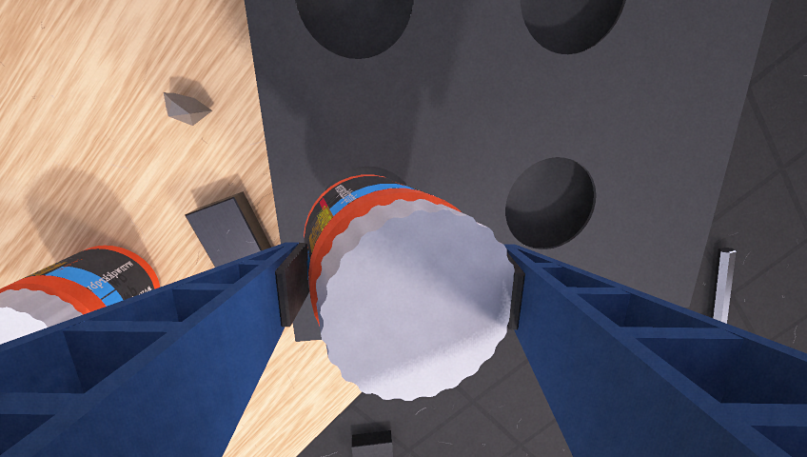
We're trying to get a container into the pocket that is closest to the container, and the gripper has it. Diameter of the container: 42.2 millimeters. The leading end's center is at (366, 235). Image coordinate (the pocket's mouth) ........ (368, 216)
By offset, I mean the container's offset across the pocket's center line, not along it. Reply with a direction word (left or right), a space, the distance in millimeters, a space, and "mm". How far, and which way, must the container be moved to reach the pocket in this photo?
right 1.6 mm
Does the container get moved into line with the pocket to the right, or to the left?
right
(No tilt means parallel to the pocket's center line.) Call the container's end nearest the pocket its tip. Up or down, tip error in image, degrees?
Down 3°
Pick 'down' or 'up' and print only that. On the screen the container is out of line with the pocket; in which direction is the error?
up
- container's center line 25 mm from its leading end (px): (384, 258)
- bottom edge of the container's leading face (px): (368, 285)
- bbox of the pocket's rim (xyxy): [318, 166, 417, 261]
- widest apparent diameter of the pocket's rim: 99 px
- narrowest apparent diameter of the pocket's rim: 95 px
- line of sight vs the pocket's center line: 15 degrees
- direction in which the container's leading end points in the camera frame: [-0.28, -0.26, 0.92]
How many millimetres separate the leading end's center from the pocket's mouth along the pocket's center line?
Can't tell exactly from nearly end-on: about 22 to 38 mm. A side view would settle it.
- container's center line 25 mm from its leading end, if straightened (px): (367, 263)
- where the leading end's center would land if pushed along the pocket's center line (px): (364, 211)
